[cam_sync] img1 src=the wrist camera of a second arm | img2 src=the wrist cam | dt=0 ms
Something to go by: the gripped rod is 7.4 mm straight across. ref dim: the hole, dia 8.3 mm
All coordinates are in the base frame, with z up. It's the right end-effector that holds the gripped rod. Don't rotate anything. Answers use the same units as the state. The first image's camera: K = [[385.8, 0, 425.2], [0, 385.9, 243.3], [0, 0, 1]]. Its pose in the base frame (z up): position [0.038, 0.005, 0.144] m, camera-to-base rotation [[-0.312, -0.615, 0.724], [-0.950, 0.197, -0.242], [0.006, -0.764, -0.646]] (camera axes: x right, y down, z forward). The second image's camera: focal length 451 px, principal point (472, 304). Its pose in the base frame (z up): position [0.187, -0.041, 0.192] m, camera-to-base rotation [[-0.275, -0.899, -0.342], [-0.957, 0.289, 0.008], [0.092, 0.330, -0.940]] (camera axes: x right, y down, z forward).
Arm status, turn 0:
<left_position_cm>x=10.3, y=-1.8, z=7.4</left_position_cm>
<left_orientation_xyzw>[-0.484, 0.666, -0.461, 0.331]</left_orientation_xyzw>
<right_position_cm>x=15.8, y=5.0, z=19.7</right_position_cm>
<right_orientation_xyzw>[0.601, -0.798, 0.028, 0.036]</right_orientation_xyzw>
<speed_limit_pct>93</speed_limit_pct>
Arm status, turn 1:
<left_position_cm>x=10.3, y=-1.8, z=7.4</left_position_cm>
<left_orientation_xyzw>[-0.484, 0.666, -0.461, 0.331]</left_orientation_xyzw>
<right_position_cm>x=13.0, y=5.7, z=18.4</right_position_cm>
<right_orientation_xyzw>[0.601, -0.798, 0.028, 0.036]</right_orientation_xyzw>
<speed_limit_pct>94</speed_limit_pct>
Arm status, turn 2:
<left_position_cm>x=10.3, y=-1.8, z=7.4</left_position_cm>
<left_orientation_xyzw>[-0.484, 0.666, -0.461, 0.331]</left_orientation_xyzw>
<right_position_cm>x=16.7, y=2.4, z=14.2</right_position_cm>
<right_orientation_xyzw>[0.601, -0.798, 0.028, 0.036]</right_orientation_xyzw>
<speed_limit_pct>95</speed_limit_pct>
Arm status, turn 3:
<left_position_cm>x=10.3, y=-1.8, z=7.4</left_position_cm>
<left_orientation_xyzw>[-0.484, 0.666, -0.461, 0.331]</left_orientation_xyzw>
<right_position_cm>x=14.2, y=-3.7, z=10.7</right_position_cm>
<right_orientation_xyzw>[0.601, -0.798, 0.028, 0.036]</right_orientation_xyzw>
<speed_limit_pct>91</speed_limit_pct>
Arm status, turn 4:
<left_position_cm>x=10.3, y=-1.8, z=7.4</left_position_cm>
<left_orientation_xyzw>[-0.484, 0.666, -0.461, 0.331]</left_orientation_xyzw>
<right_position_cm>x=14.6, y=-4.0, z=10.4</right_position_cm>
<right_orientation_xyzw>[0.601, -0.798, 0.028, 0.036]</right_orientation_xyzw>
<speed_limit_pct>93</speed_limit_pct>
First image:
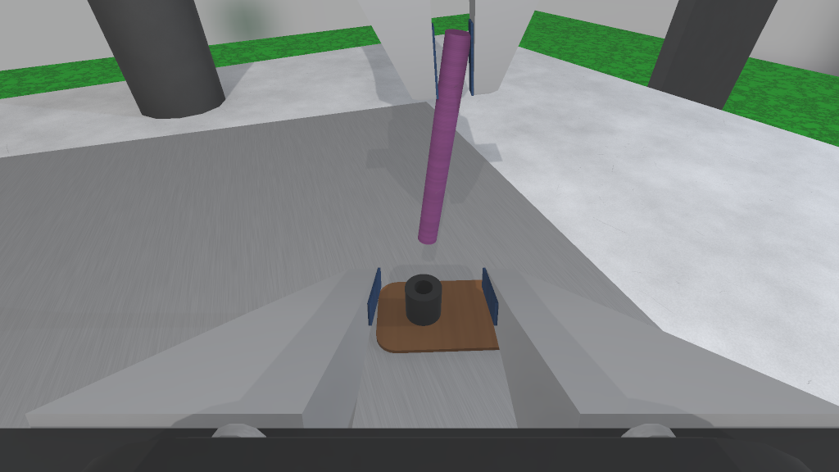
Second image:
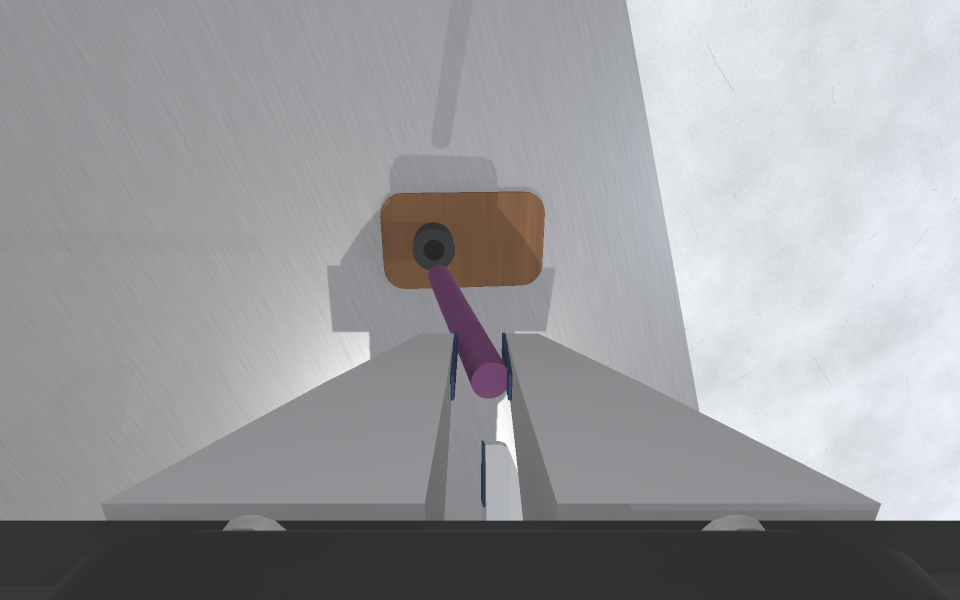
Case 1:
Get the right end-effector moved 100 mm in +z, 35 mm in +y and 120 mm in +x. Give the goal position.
x=26.6, y=-0.5, z=20.4

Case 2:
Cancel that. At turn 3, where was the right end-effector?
x=14.2, y=-3.7, z=10.7
